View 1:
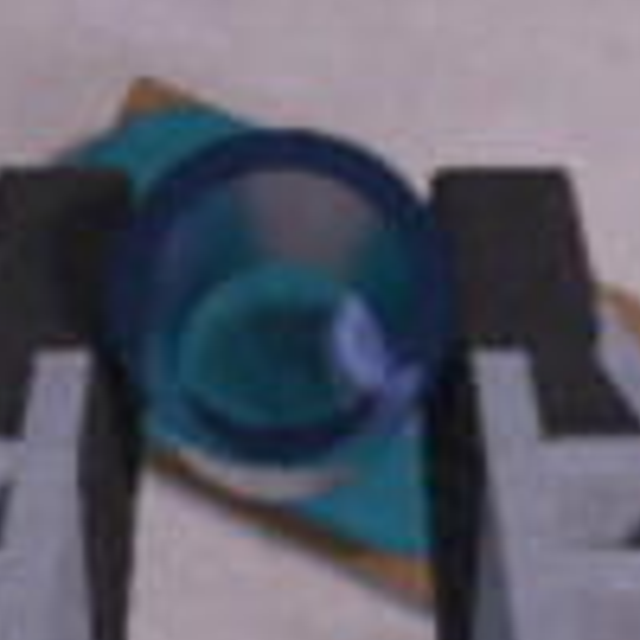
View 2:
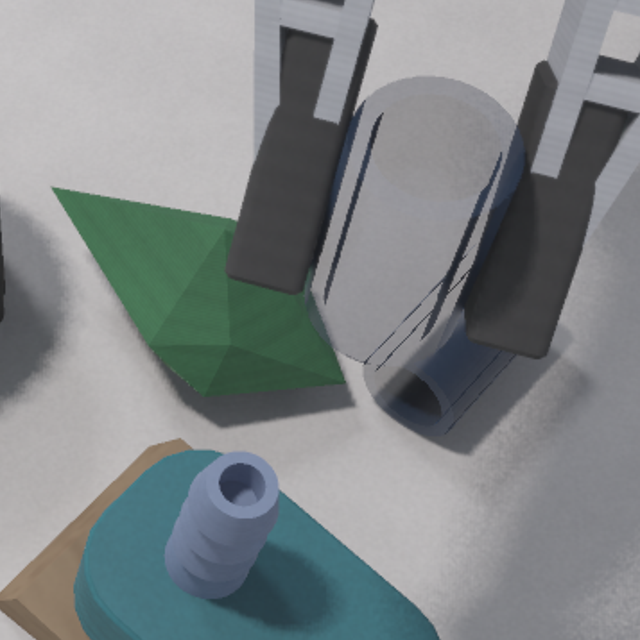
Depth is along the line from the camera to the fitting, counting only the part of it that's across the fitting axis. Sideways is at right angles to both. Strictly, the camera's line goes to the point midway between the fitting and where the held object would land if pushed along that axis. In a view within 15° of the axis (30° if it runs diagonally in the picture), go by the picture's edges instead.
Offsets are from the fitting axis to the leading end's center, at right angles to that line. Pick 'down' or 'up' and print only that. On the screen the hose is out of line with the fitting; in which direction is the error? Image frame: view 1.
down
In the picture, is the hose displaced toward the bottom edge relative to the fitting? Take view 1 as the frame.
Yes
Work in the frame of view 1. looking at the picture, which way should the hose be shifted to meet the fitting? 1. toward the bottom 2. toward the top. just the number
2
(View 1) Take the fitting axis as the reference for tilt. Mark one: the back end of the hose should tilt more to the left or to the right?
left
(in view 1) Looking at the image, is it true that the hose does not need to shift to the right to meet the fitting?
No
